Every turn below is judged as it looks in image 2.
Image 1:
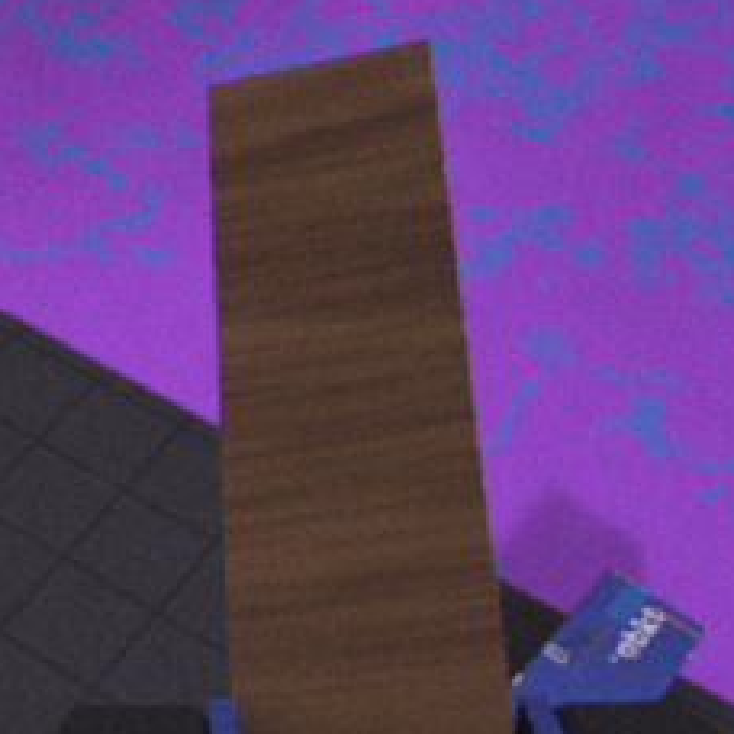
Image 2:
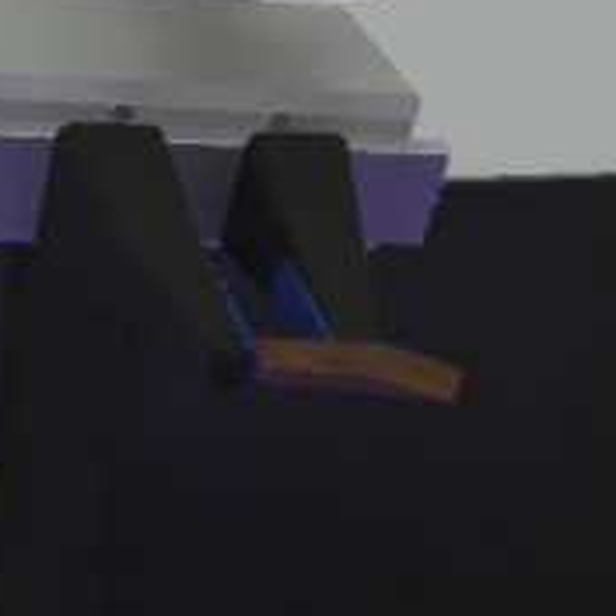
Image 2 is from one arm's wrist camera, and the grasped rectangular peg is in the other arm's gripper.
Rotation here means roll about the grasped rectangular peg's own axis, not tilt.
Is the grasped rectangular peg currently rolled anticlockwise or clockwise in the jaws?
clockwise
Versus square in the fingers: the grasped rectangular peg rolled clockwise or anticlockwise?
clockwise
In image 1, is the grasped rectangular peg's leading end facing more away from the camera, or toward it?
away
